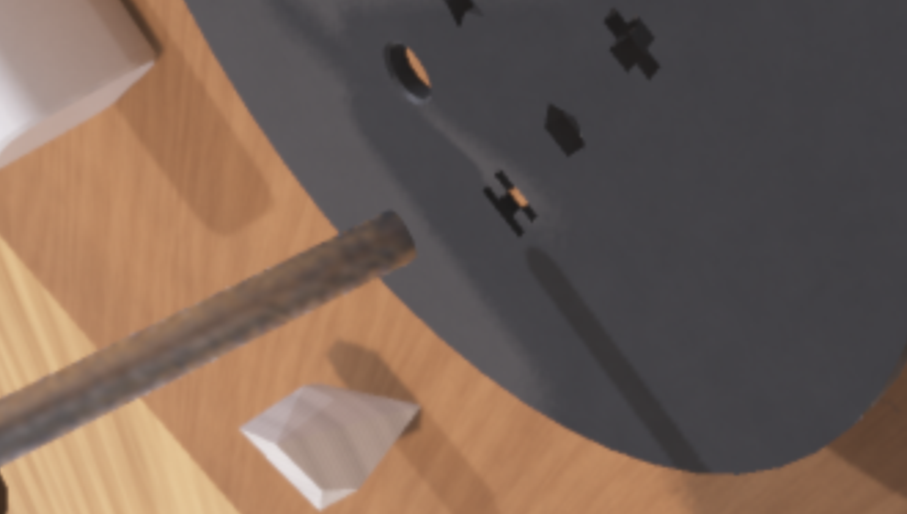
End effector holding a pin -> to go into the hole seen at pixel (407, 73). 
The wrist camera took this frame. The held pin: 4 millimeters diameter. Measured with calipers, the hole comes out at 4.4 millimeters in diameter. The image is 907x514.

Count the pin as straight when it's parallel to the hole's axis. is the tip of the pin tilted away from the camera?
no

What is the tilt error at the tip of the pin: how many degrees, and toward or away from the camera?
5.3° toward the camera

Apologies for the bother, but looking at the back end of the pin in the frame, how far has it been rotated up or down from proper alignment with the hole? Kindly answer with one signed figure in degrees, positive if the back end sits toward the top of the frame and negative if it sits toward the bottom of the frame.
+6.6°

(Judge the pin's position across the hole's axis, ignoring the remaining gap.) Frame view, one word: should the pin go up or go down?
up

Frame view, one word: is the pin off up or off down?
down

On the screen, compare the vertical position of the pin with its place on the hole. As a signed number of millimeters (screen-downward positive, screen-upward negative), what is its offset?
+9.4 mm
